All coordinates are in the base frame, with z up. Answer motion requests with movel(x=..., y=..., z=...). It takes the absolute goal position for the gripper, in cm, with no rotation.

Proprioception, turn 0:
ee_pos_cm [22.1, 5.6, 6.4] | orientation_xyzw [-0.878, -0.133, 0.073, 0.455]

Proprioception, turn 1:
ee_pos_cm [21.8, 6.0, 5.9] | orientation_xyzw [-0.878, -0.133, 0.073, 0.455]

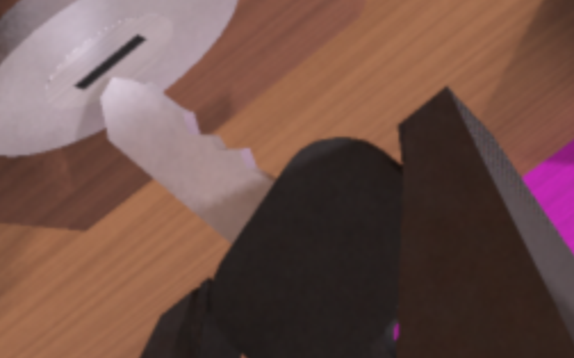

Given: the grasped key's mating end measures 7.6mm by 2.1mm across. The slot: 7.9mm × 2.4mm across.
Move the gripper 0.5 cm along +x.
movel(x=22.3, y=6.0, z=5.9)
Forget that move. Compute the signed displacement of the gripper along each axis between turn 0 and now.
[-0.3, 0.4, -0.5]
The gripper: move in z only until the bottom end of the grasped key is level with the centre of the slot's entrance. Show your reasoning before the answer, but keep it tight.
Now at [21.8, 6.0, 5.9]
Move by [0.0, 0.0, -0.2]
x: 21.8 + 0.0 = 21.8
y: 6.0 + 0.0 = 6.0
z: 5.9 - 0.2 = 5.7
=> movel(x=21.8, y=6.0, z=5.7)
